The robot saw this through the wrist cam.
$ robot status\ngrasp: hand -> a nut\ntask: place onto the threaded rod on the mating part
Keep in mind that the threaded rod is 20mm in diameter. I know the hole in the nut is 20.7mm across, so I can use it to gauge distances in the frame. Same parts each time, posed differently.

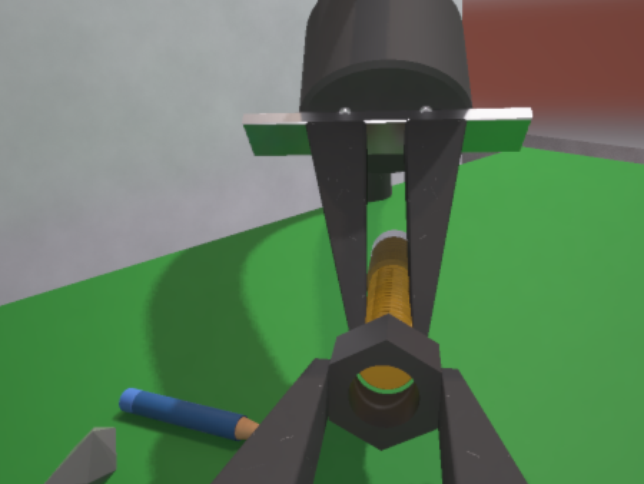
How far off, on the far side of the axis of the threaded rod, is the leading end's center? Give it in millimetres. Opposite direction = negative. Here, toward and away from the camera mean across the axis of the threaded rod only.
0.0
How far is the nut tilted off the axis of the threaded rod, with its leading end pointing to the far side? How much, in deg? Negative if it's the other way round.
0
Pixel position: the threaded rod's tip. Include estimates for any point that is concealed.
(386, 364)
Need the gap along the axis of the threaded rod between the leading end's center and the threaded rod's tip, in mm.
0.7 mm

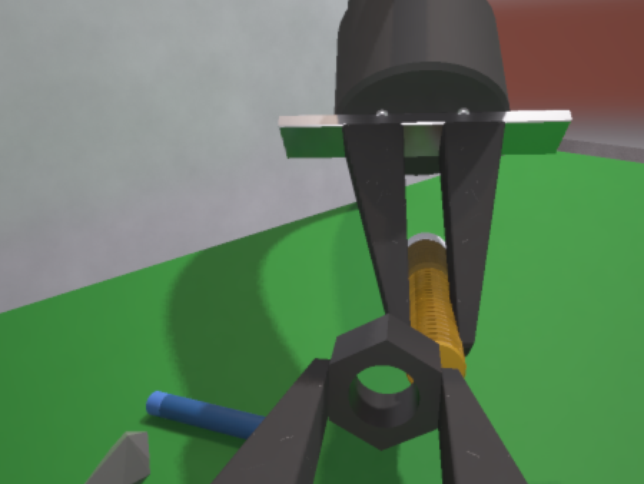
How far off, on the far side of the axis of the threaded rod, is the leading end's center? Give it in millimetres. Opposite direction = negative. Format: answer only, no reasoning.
-1.3
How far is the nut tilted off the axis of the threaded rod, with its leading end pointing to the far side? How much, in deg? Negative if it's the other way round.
0
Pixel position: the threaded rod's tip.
(435, 369)
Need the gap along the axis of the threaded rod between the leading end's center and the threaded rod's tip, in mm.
0.2 mm

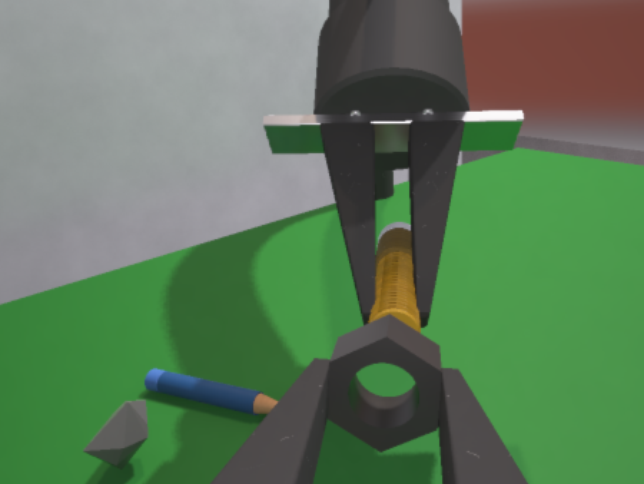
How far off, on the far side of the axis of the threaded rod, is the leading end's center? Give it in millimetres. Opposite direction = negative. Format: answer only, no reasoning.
-1.8
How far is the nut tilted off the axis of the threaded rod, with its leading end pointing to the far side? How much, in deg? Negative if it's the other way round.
3
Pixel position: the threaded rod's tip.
(394, 334)
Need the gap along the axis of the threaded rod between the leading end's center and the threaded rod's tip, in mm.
26.3 mm

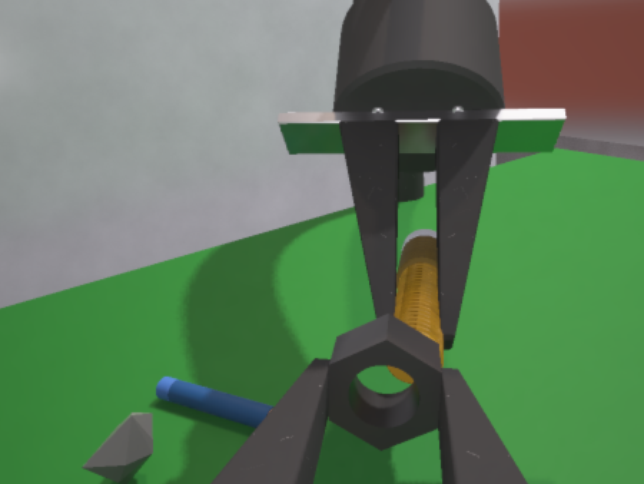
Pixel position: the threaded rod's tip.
(413, 359)
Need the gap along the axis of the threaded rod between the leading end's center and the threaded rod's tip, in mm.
5.3 mm

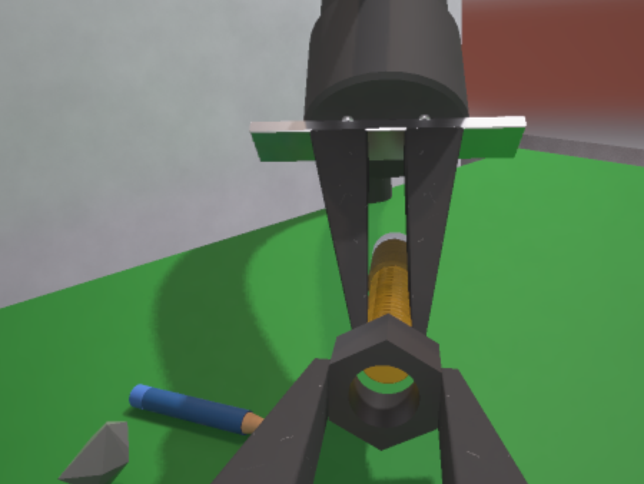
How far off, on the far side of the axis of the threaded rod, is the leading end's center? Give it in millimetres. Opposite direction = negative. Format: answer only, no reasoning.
-4.4
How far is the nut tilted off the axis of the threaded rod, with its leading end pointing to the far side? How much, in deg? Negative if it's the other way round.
0
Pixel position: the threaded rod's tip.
(386, 360)
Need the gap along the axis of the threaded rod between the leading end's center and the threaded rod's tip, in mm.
10.8 mm

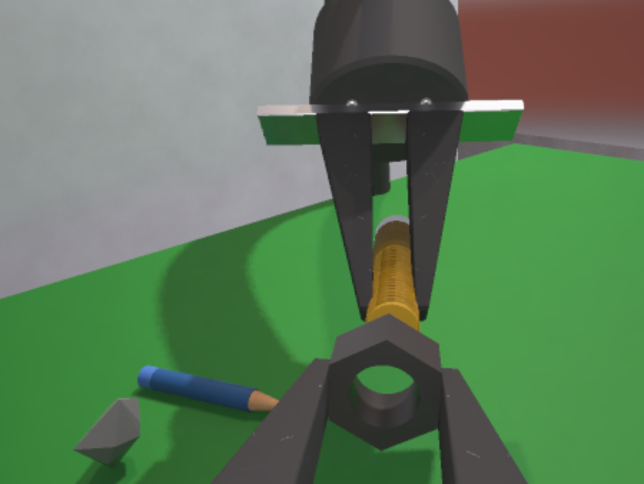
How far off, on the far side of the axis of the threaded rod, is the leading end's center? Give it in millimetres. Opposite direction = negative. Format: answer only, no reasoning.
2.1
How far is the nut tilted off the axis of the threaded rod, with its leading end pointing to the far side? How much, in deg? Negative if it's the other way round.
0
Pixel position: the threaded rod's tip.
(392, 327)
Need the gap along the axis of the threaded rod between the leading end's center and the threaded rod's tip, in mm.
22.0 mm

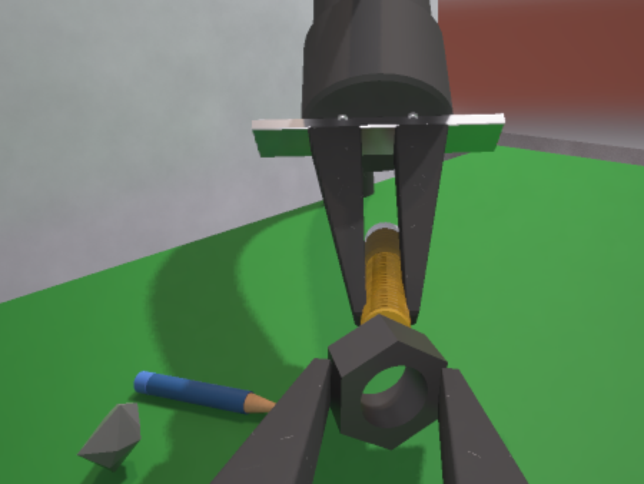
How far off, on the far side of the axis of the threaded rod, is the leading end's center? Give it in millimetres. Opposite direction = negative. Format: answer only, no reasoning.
-5.9
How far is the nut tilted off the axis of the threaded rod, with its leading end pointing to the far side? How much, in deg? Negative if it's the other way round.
-2
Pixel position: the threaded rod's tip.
(385, 332)
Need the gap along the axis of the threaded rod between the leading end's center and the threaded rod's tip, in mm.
33.2 mm

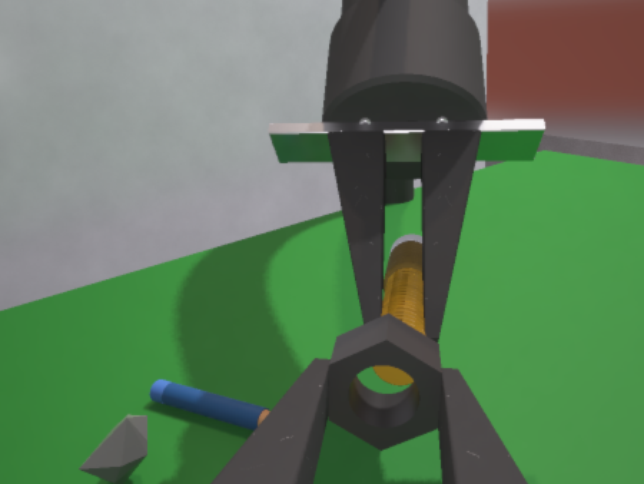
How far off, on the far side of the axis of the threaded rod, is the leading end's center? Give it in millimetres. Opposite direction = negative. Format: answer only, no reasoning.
-4.9
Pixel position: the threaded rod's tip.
(398, 361)
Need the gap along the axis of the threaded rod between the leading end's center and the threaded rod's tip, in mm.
11.7 mm
